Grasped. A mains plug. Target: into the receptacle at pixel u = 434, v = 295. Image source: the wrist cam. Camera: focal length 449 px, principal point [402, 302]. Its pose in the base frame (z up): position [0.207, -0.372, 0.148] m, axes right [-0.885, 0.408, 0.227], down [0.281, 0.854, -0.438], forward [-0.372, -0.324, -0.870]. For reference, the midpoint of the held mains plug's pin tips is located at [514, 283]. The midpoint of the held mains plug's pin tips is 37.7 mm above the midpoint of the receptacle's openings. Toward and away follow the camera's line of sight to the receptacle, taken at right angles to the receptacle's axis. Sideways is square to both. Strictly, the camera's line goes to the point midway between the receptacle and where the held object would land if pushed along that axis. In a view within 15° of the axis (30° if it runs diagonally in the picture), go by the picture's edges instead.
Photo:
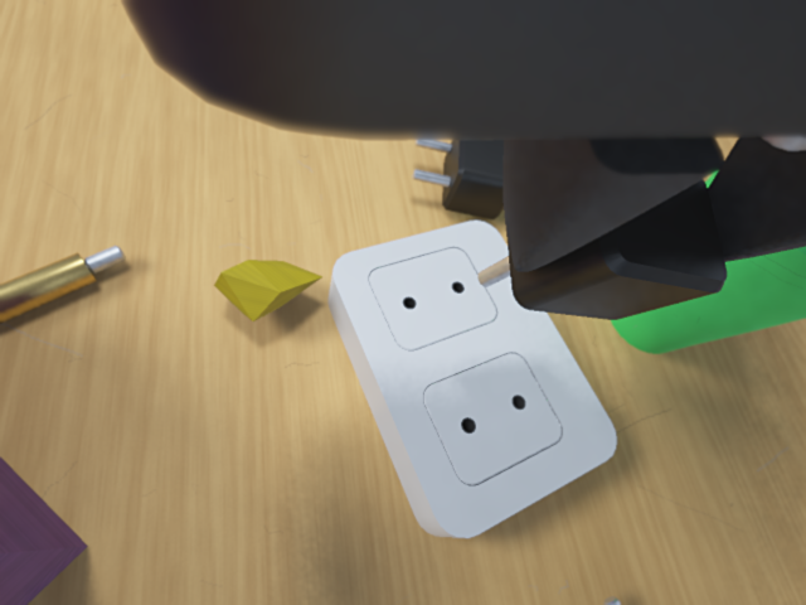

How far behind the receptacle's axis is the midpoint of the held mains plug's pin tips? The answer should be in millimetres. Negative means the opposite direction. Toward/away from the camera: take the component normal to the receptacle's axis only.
-6.6

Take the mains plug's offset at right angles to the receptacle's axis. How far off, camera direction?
6.6 mm too close to the camera.

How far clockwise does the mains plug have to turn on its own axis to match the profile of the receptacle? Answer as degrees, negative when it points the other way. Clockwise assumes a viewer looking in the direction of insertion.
-20.1

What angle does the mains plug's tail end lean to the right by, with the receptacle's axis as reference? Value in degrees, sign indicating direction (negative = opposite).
15.4

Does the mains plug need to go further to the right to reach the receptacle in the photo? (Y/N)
N

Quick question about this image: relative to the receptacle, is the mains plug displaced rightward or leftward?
It's displaced rightward.

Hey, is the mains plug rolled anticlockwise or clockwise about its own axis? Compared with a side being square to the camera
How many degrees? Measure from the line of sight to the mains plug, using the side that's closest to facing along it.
Clockwise, 26.2 degrees

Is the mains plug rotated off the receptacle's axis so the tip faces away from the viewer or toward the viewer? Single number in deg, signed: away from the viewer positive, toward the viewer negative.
0.0

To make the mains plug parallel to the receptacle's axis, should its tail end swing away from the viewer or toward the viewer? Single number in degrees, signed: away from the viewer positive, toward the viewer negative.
0.0

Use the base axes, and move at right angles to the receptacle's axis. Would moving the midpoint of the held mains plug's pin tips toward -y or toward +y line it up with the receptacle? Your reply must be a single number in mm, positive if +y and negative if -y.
-17.5

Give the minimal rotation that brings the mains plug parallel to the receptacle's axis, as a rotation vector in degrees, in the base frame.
[13, 8, 0]

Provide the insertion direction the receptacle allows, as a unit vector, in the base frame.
[0.00, 0.00, -1.00]
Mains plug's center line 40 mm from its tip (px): [661, 216]
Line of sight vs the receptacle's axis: 32.4 degrees
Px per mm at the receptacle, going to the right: 3.0
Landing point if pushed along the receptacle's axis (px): [463, 338]
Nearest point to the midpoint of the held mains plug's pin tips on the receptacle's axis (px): [475, 230]
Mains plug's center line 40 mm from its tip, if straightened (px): [616, 175]
